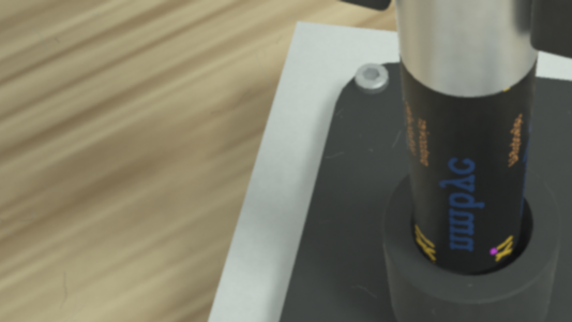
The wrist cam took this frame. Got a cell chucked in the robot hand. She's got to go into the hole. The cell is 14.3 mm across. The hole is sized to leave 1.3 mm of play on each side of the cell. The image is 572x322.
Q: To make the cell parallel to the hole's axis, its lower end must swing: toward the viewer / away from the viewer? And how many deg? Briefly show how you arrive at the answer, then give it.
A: Lower end at x=467, y=227
30 mm back along its center line: x=468, y=73
If it were straight, that would be at x=468, y=74
The difference has a component of 1.5 px away from the viewer
At about 7.33 px/mm, that's 1.5 / 7.33 = 0.2 mm
Its back end leans asin(0.2 / 30) = 0° that way
Answer: 0°
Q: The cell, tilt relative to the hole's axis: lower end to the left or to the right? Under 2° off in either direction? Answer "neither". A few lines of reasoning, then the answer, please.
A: Lower end at x=467, y=227
30 mm back along its center line: x=468, y=73
If it were straight, that would be at x=468, y=74
The difference has a component of 0.5 px to the left
At about 9.45 px/mm, that's 0.5 / 9.45 = 0.1 mm
Its back end leans asin(0.1 / 30) = 0° that way
Answer: neither
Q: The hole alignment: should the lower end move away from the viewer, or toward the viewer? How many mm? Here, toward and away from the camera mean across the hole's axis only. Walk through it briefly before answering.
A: Lower end at x=467, y=227, hole at x=471, y=222
Gap along the axis ≈ 1.1 mm
Pushed straight in, it lands at x=467, y=232
Its miss has a component of 10.2 px toward the viewer
Scale that way ≈ 6.23 px/mm
Offset = 10.2 / 6.23 = 1.6 mm
Answer: away, 1.6 mm
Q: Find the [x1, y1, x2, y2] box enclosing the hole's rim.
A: [410, 171, 533, 276]
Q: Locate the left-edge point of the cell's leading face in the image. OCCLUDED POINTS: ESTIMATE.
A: x=414, y=227
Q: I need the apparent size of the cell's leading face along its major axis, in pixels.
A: 106 px
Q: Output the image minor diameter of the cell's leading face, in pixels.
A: 89 px
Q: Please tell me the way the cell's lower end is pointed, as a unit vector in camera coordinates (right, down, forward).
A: [0.00, 0.46, 0.89]
